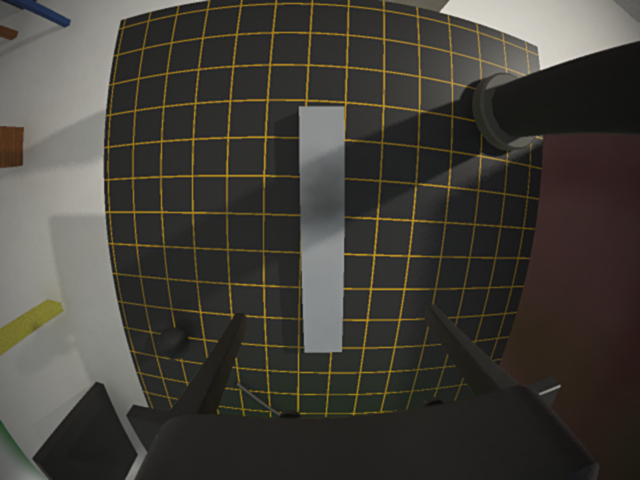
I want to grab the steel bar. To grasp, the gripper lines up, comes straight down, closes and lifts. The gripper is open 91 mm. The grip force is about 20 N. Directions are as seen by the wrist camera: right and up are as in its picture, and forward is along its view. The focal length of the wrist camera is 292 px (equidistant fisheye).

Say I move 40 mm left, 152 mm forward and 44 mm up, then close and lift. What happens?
A finger hits the steel bar on the way in.
